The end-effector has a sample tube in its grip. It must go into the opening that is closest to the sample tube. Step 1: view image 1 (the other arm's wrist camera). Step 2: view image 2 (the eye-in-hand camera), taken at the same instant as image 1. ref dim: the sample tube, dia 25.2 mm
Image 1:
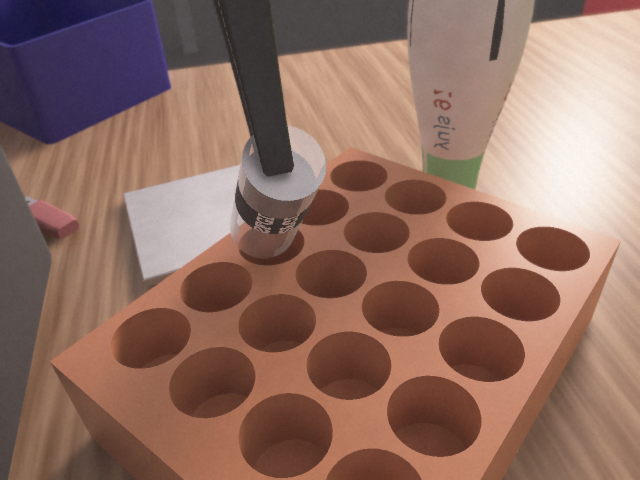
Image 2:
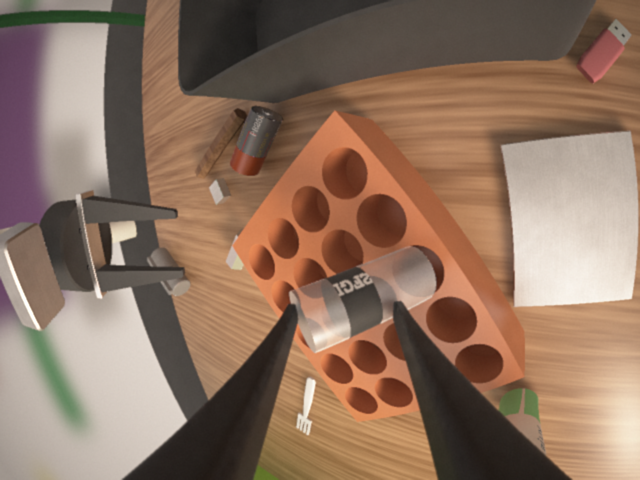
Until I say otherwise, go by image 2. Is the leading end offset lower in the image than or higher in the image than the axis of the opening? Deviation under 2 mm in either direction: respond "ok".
higher

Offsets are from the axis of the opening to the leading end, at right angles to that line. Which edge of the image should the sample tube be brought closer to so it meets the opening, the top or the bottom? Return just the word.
bottom

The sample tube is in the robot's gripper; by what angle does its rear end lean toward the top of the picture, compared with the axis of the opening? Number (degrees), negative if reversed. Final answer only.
-11.0

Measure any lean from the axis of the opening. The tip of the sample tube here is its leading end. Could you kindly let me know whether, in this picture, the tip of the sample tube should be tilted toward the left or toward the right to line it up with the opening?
The tip should be tilted toward the left.

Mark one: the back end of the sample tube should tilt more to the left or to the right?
right

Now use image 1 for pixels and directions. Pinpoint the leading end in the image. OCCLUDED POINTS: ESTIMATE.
[262, 228]

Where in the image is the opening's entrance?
[271, 243]

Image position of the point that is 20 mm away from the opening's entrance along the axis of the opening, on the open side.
[265, 201]

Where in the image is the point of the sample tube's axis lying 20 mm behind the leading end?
[269, 208]

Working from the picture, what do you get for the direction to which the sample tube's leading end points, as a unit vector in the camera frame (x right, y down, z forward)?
[-0.21, 0.34, 0.92]

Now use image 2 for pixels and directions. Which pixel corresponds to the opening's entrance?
[417, 271]

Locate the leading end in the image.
[418, 272]

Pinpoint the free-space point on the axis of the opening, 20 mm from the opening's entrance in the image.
[403, 289]

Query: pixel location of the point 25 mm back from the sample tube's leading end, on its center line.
[371, 293]

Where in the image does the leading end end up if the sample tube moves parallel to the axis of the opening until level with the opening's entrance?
[422, 267]

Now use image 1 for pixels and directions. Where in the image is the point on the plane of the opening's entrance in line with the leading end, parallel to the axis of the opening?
[264, 241]

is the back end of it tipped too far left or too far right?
right

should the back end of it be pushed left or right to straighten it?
left
